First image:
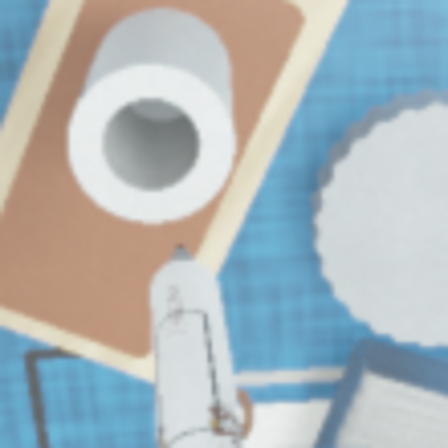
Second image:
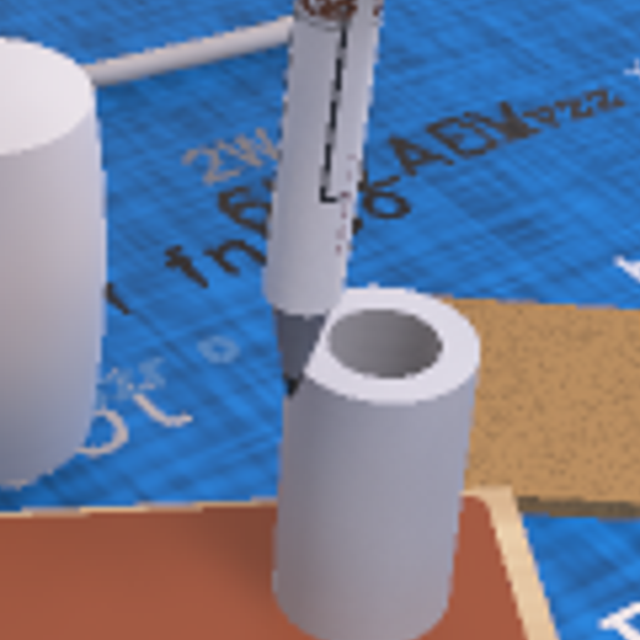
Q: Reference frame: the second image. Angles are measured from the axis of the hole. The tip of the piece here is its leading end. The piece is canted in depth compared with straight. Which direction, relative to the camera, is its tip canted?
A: Away from the camera
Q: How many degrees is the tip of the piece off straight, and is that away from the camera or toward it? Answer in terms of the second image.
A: 3°, away from the camera
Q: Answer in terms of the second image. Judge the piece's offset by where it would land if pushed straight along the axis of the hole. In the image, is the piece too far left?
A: Yes
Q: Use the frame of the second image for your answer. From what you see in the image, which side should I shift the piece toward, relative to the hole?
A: The right
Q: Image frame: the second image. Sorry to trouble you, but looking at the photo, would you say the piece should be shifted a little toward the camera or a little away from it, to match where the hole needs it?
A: away
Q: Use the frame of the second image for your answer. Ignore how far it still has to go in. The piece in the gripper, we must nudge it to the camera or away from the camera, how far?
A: Away from the camera, 13.4 mm.
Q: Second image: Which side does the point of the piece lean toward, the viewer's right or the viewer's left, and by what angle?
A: The viewer's left, 2°
